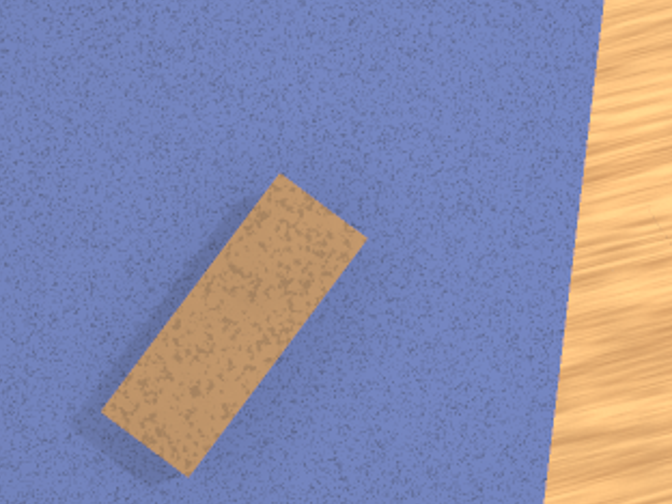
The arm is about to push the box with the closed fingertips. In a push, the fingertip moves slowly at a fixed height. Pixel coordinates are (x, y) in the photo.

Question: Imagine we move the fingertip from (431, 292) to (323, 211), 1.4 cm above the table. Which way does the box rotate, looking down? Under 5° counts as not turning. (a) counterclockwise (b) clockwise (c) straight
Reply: a
